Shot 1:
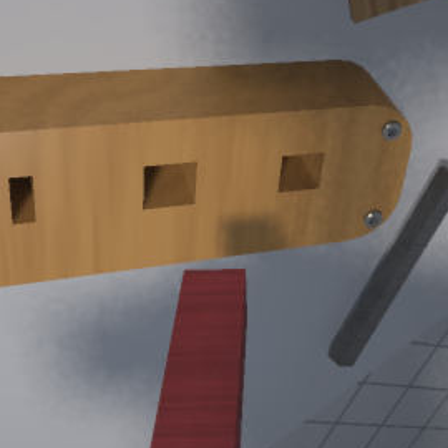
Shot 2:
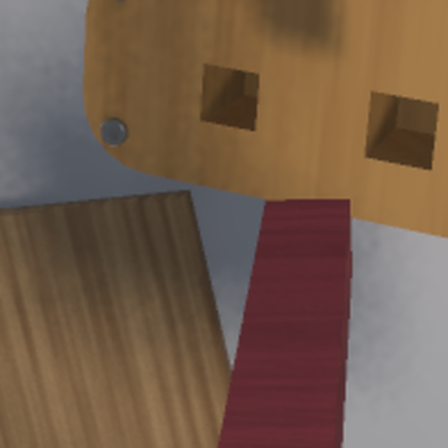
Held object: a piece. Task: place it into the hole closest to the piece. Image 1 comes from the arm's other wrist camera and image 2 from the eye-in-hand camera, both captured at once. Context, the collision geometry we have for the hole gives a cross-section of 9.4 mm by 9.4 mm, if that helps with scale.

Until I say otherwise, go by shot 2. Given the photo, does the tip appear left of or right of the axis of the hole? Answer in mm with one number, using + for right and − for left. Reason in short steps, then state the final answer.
Tip at [309, 234], hole at [401, 130]
Gap along the axis ≈ 31.0 mm
Pushed straight in, it lands at [396, 148]
Its miss has a component of 5.4 px left
Scale that way ≈ 7.26 px/mm
Offset = 5.4 / 7.26 = 0.7 mm
Final answer: -0.7
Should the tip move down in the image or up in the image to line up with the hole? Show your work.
Tip at [309, 234], hole at [401, 130]
Gap along the axis ≈ 31.0 mm
Pushed straight in, it lands at [396, 148]
Its miss has a component of 18.0 px down in the image
Scale that way ≈ 7.22 px/mm
Offset = 18.0 / 7.22 = 2.5 mm
Final answer: Up
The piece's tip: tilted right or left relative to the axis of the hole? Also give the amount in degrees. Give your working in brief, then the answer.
Tip at [309, 234]
20 mm back along its center line: [294, 358]
If it were straight, that would be at [227, 316]
The difference has a component of 60.3 px right
At about 10.36 px/mm, that's 60.3 / 10.36 = 5.8 mm
Its back end leans asin(5.8 / 20) = 17° that way, so its tip points left
Final answer: Left, 17°
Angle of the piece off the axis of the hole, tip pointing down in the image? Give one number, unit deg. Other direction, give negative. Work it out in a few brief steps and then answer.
Tip at [309, 234]
20 mm back along its center line: [294, 358]
If it were straight, that would be at [227, 316]
The difference has a component of 40.5 px down in the image
At about 10.17 px/mm, that's 40.5 / 10.17 = 4.0 mm
Its back end leans asin(4.0 / 20) = 12° that way, so its tip points up in the image
Final answer: -12
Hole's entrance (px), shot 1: [170, 185]
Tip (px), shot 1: [216, 295]
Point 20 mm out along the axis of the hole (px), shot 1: [195, 259]
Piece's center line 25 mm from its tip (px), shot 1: [202, 414]
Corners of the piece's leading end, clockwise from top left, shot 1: [183, 269], [245, 268], [247, 319], [187, 320]
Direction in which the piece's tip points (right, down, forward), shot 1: [-0.04, -0.40, 0.91]
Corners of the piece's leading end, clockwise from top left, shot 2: [265, 200], [350, 198], [352, 268], [270, 270]
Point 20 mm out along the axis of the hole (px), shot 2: [350, 179]
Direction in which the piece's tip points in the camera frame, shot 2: [-0.04, -0.40, 0.91]
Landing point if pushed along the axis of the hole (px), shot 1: [173, 173]
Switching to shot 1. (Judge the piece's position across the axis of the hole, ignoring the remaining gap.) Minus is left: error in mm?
1.2 mm
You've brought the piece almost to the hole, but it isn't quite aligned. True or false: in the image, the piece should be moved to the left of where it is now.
True
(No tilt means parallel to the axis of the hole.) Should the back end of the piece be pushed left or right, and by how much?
Right, 14°
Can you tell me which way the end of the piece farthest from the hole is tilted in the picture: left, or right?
Left
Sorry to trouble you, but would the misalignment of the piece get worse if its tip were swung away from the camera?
Yes
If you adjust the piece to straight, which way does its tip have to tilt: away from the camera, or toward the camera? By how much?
Toward the camera, 15 degrees
